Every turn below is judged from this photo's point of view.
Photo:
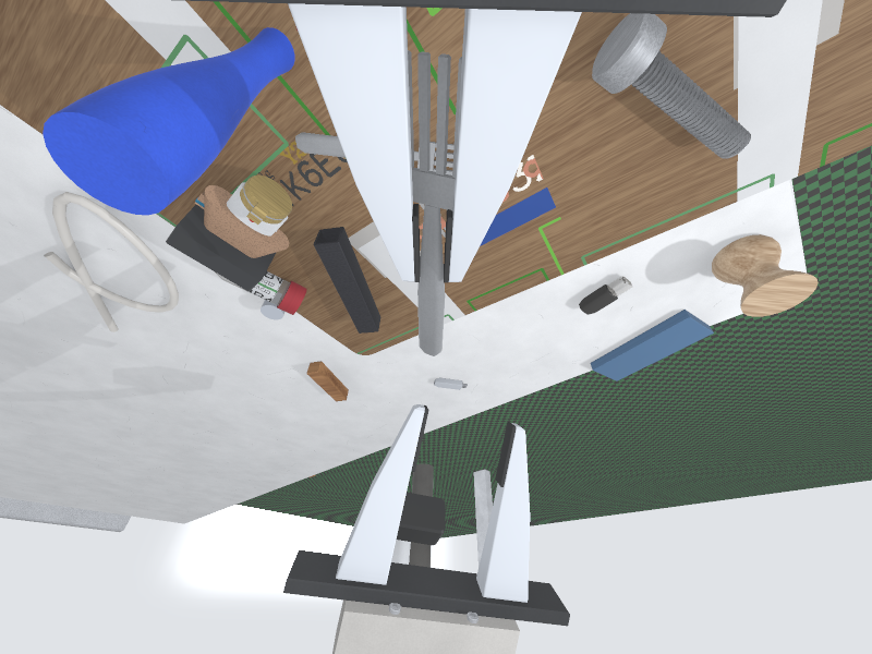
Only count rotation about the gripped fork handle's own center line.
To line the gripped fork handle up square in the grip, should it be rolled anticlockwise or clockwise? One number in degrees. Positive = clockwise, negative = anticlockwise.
-25
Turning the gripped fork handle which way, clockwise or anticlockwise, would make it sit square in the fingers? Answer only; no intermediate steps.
anticlockwise
